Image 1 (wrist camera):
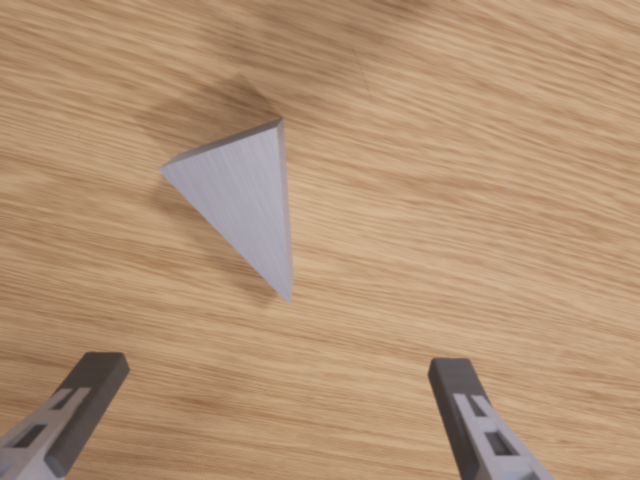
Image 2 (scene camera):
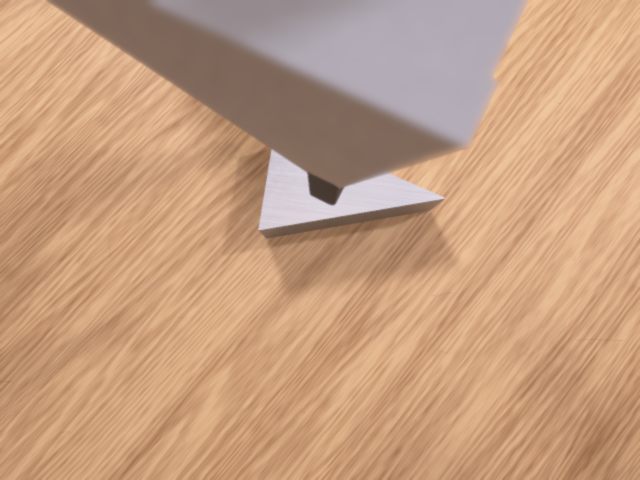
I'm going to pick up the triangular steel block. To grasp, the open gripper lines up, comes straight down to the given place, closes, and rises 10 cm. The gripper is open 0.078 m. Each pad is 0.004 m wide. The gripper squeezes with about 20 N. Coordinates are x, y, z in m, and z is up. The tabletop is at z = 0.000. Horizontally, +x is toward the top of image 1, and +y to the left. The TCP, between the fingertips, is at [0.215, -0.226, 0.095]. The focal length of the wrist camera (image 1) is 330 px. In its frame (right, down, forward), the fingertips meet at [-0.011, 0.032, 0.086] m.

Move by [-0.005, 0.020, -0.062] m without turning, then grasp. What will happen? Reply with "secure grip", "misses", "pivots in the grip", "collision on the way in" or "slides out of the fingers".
misses

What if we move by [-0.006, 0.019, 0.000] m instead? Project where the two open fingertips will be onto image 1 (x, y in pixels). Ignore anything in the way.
[66, 376] and [355, 381]

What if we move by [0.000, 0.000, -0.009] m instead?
[143, 336] and [420, 341]
